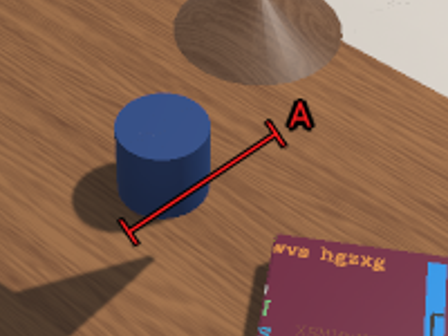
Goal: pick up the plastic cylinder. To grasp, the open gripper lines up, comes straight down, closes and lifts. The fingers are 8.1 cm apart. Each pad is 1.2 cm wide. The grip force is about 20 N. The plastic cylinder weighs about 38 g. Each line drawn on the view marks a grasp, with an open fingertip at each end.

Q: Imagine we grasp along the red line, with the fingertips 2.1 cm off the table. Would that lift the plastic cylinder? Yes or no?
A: No
